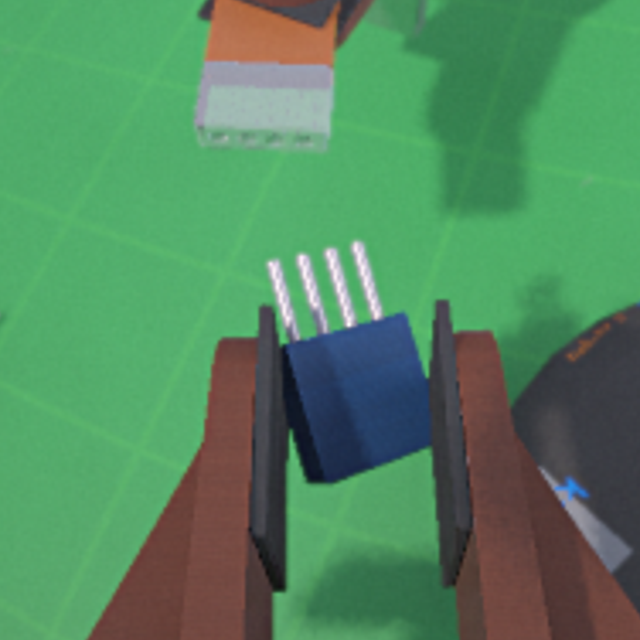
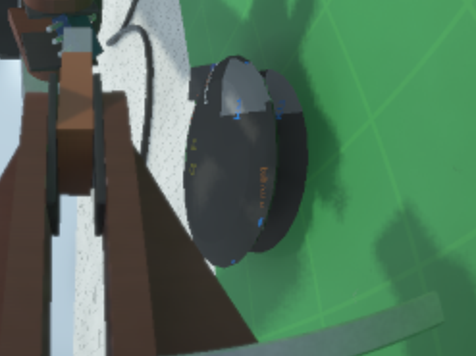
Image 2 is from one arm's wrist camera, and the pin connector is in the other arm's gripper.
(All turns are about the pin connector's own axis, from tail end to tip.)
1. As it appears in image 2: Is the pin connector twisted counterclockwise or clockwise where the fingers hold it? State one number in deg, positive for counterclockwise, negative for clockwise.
32
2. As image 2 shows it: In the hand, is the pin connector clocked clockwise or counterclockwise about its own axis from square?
counterclockwise
